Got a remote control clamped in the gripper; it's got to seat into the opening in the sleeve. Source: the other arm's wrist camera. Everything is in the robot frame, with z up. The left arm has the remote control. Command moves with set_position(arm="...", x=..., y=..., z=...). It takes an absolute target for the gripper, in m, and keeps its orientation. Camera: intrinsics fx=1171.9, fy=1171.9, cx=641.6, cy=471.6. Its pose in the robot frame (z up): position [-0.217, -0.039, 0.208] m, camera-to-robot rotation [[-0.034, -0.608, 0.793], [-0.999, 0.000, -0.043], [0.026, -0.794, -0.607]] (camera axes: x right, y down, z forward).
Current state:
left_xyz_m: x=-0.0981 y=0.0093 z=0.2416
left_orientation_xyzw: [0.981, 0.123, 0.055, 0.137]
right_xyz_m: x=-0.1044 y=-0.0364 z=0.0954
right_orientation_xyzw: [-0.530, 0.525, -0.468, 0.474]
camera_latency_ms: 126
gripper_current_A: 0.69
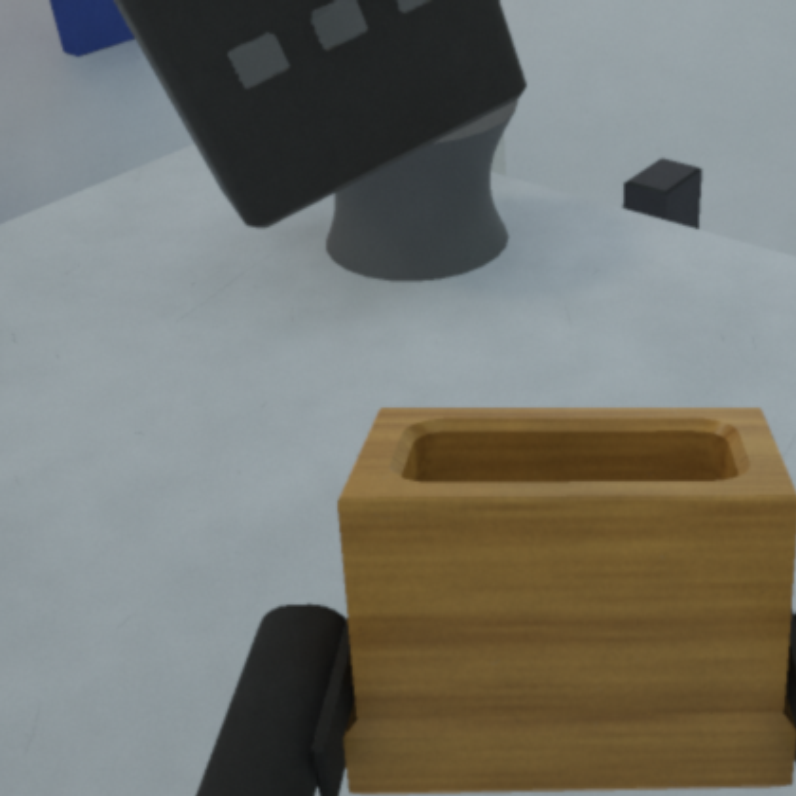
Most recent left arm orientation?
[0.981, 0.123, 0.055, 0.137]
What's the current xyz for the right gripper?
x=-0.1044 y=-0.0364 z=0.0954
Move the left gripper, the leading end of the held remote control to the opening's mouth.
set_position(arm="left", x=-0.1134, y=-0.0131, z=0.2090)
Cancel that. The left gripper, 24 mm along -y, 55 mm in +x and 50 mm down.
set_position(arm="left", x=-0.0431, y=-0.0147, z=0.1916)
